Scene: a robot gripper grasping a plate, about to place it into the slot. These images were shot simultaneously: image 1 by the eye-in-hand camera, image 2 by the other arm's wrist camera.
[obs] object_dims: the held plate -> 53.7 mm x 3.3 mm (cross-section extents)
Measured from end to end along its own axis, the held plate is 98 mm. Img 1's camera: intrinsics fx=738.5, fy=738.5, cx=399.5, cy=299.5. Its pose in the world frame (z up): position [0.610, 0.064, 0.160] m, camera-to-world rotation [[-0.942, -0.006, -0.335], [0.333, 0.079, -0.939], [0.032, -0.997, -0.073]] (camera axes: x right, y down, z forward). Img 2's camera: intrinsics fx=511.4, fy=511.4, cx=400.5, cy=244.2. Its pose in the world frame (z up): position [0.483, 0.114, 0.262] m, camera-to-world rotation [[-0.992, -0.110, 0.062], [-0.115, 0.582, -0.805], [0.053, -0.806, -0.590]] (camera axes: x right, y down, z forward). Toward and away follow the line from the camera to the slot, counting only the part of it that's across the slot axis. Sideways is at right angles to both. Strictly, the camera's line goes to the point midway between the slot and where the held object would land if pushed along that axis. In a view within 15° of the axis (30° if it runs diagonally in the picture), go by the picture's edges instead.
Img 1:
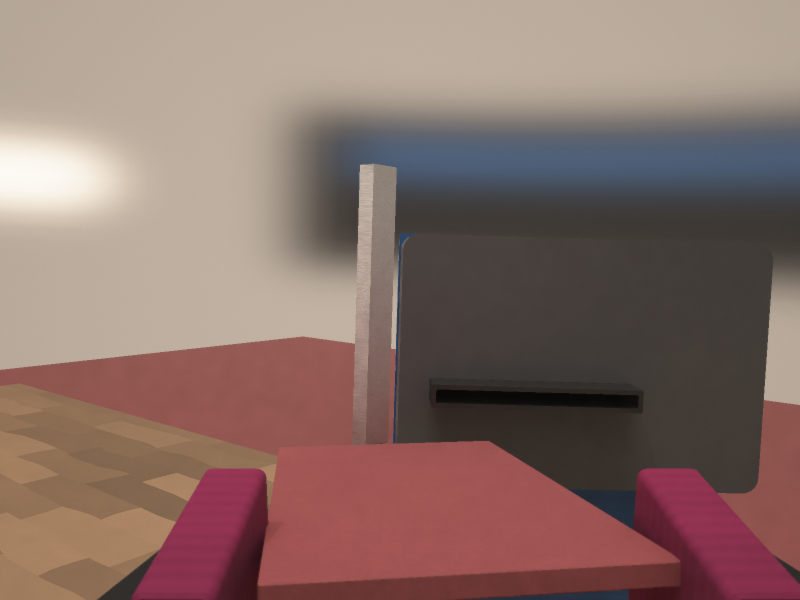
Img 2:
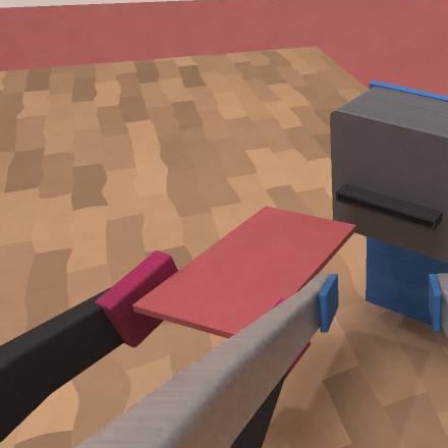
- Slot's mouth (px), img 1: (537, 399)
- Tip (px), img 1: (385, 450)
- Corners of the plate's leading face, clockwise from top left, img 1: (279, 447), (488, 440), (488, 453), (279, 460)
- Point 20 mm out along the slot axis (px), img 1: (554, 416)
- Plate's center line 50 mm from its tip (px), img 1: (416, 495)
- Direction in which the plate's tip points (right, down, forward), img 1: [-0.14, 0.03, 0.99]
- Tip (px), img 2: (310, 217)
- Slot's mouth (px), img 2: (383, 210)
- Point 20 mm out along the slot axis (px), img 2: (364, 230)
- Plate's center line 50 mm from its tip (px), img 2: (260, 263)
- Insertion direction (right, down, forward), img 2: [0.43, -0.52, 0.74]
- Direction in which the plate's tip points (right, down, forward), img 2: [0.31, -0.46, 0.83]
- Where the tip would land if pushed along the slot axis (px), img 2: (318, 210)
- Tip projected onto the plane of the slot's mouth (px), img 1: (386, 441)

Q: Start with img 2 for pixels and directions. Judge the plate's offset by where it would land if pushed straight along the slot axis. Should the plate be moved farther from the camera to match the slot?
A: No

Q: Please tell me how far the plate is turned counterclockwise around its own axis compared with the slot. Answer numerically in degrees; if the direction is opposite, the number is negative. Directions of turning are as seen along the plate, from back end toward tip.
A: 1.9

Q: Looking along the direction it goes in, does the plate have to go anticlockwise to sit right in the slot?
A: No

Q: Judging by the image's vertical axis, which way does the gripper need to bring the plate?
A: Down

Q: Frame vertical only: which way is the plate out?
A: Toward the top

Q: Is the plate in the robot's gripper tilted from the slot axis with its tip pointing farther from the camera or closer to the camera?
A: Farther
